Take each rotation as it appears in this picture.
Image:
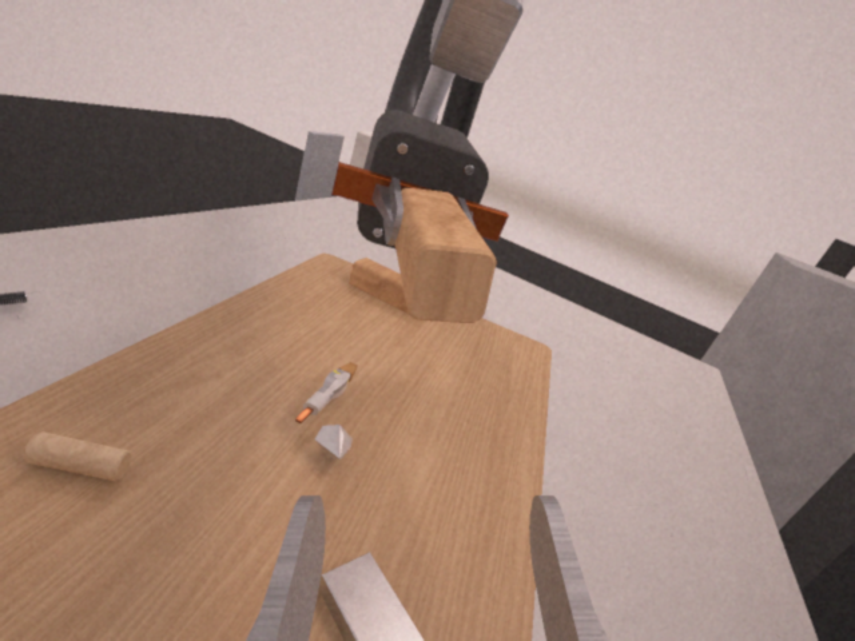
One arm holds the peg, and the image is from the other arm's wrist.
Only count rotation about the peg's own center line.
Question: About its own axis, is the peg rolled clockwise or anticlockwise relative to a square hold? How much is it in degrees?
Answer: Anticlockwise, 10°
